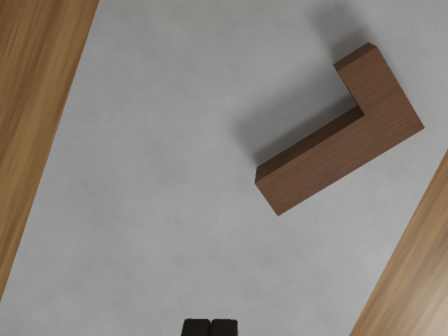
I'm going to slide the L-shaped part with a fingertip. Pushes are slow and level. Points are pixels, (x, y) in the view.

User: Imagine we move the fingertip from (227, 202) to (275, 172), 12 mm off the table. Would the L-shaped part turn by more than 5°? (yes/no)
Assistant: no
